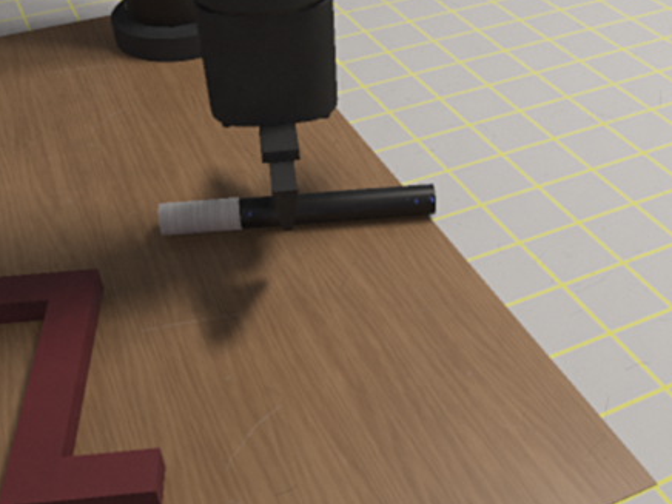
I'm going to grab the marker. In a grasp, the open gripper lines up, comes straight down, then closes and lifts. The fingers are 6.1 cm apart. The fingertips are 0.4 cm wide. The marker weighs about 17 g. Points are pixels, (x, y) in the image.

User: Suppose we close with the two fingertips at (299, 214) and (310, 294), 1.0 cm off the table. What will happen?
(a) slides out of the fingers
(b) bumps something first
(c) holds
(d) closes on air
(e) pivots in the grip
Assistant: b
